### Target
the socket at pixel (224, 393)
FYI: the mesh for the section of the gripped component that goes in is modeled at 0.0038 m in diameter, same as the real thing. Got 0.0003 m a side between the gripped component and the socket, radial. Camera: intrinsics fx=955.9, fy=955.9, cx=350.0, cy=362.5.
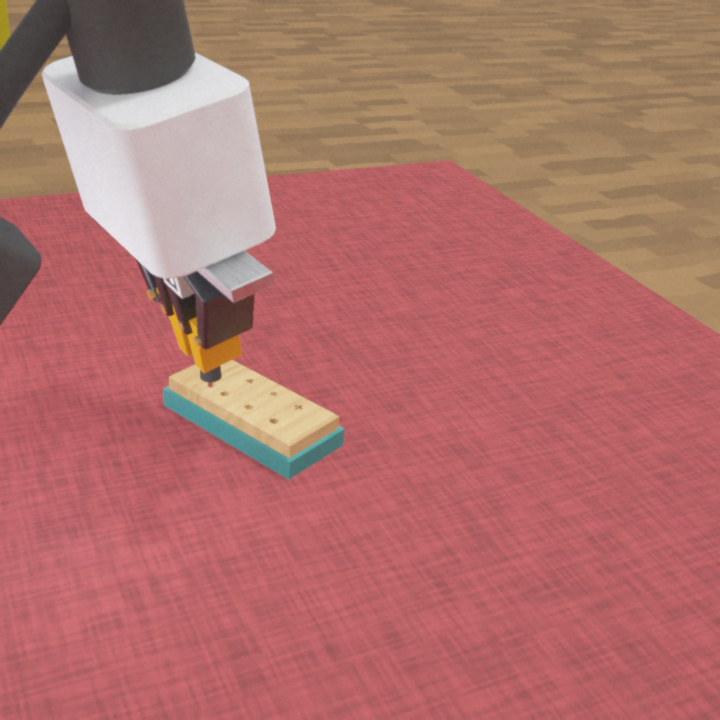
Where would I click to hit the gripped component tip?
[211, 385]

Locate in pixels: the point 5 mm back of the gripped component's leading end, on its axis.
[211, 376]

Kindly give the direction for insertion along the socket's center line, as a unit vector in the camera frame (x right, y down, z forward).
[-0.07, 0.86, 0.51]

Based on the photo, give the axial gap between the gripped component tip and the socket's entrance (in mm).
8 mm

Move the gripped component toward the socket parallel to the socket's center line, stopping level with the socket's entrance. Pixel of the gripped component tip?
[211, 400]

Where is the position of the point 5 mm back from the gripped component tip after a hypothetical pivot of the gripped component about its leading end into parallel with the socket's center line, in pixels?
[211, 376]

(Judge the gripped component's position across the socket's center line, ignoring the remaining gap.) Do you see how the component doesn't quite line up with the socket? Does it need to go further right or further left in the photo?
It needs to go further right.

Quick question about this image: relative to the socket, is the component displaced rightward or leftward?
It's displaced leftward.

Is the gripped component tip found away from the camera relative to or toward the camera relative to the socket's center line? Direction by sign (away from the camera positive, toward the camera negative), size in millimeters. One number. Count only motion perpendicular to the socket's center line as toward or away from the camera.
-6

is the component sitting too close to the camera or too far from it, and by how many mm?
too close to the camera, 6 mm

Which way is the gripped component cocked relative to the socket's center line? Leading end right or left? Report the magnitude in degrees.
Right, 3 deg
